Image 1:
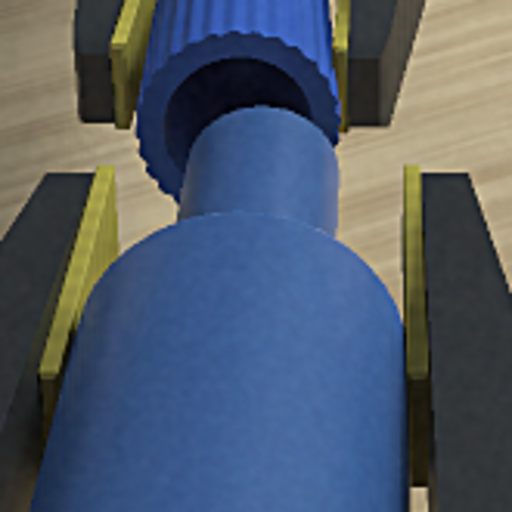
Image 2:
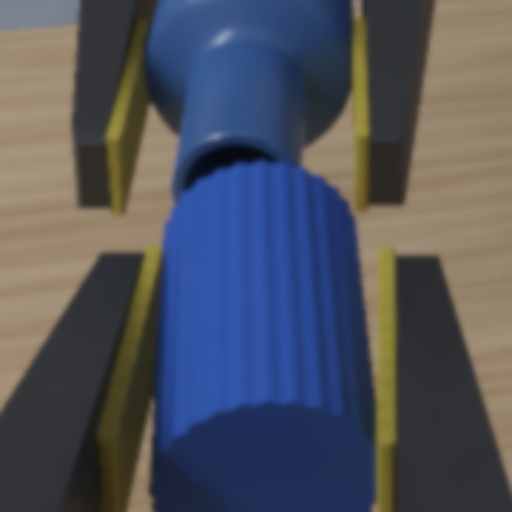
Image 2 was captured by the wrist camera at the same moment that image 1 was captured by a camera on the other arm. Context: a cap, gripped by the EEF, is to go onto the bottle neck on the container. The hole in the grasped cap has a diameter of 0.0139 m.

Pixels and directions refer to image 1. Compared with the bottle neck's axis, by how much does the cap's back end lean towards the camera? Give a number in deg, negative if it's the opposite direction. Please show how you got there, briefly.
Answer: Leading end at (238, 126)
20 mm back along its center line: (241, 36)
If it were straight, that would be at (254, 17)
The difference has a component of 19.5 px further from the camera
At about 8.44 px/mm, that's 19.5 / 8.44 = 2.3 mm
Its back end leans asin(2.3 / 20) = 7° that way, so its leading end points nearer to the camera
=> -7

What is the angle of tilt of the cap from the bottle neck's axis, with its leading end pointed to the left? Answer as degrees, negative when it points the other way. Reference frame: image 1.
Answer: -3
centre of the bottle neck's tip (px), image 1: (263, 171)
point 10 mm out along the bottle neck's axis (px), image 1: (270, 107)
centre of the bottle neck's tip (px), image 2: (236, 189)
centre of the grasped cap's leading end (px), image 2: (260, 238)
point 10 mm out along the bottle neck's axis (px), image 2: (229, 252)
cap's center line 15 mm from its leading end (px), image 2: (263, 359)
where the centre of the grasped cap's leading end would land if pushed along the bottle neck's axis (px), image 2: (264, 192)
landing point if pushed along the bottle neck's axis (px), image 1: (231, 174)
